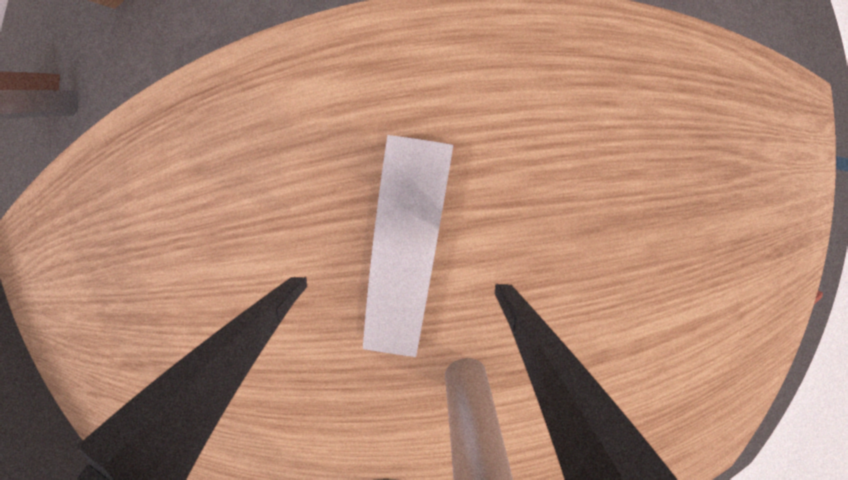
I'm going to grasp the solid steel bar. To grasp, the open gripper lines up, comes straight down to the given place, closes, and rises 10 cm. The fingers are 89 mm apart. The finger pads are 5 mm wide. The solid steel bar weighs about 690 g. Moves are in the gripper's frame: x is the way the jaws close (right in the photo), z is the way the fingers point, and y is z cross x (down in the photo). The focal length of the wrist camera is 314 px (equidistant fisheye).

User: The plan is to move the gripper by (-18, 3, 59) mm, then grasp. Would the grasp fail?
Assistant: No.

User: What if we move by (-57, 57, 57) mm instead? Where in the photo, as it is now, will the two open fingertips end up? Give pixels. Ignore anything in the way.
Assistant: (272, 317) and (388, 327)

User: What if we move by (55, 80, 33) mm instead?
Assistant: (419, 375) and (546, 372)

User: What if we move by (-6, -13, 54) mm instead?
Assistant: (326, 228) and (469, 232)
